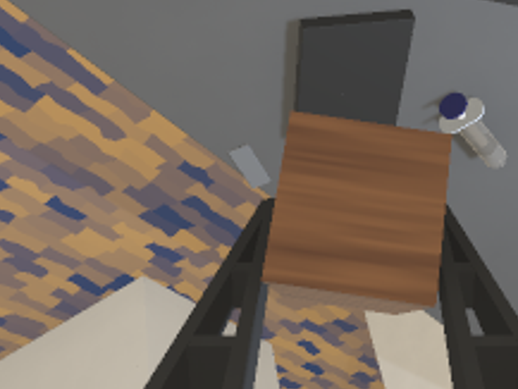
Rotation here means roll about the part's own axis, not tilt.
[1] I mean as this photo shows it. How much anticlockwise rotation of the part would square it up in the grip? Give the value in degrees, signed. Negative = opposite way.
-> 8
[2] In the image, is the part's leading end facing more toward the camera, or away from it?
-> Away
